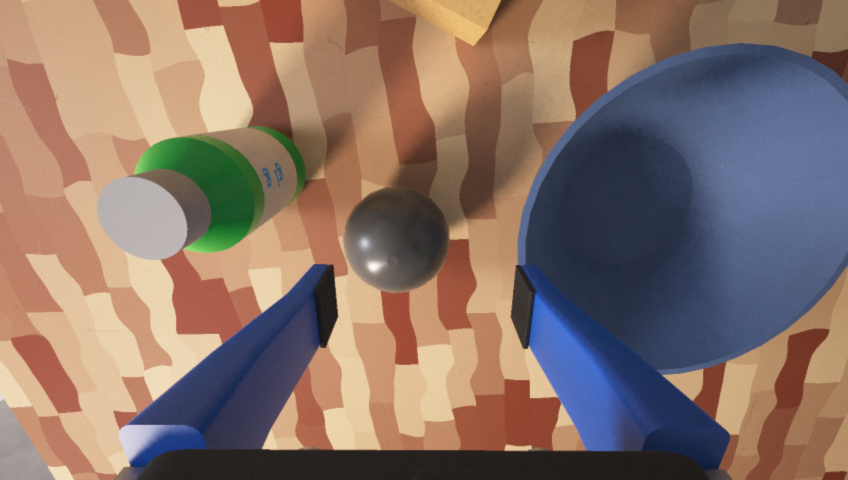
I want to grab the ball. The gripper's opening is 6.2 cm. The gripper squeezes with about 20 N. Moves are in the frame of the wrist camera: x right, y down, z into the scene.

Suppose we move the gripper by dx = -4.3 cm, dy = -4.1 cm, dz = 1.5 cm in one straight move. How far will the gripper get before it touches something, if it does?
About 4.6 cm
